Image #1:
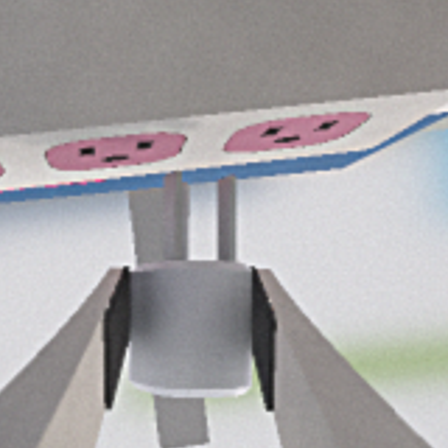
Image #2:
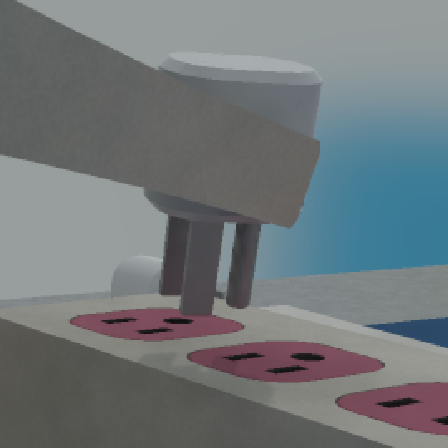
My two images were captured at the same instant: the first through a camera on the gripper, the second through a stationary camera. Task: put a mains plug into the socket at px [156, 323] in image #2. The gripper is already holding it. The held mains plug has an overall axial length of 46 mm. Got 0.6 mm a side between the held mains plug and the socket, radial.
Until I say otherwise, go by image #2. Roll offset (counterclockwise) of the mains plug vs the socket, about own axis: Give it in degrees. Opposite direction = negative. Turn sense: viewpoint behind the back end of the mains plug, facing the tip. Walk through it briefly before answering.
Across its tip, its midline runs from (169, 304) to (247, 305)
Matched to the socket, that would run from (176, 309) to (241, 301)
So it's rolled about 18° clockwise
Final answer: -18
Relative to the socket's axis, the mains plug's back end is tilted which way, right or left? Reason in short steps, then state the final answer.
Tip at (209, 305)
30 mm back along its center line: (229, 152)
If it were straight, that would be at (216, 149)
The difference has a component of 12.7 px right
At about 5.3 px/mm, that's 12.7 / 5.3 = 2.4 mm
Its back end leans asin(2.4 / 30) = 5° that way, so its tip points left
Final answer: Right
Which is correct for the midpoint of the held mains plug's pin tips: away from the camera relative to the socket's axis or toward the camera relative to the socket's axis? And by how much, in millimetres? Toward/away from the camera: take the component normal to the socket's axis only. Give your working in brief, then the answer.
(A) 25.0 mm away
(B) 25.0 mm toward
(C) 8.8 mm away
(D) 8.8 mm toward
Image #2: tip at (209, 305), socket at (156, 323)
Image #1: tip at (190, 178), socket at (293, 134)
Let g be the gap along the axis, d the offset away from image #2's camera, and s the offset to the right in image #2
s ≈ 10.7 mm
In image #2 it looks 3.8 mm out along the axis: 0.98 g + 0.19 d = 3.8
In image #1 it looks -23.4 mm across the axis (right is positive): 0.59 d - 0.81 s = -23.4
Solving: g = 8.7 mm, d = -25.0 mm
Final answer: B
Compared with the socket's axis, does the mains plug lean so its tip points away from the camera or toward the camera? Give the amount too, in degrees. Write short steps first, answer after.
If it were straight, the mains plug would be seen about 80° from end-on
It's seen about 74° from end-on
Its back end leans 80 - 74 = 6° toward the camera, so its tip points away from the camera
Final answer: Away, 6°
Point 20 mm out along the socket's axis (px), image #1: (304, 218)
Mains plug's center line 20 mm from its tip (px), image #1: (189, 269)
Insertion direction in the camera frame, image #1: [-0.13, -0.99, 0.03]
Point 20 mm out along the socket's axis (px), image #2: (159, 229)
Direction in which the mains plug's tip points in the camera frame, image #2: [-0.09, 0.91, 0.41]
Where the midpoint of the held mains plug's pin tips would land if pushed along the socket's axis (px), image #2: (207, 349)
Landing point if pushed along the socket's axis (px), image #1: (185, 139)
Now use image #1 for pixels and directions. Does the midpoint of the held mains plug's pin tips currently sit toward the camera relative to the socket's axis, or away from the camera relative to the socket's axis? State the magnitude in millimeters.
Toward, 12.3 mm
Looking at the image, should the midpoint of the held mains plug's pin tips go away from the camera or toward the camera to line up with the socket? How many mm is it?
Away, 12.3 mm
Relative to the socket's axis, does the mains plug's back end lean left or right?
Left
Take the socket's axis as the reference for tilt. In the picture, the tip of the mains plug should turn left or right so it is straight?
left
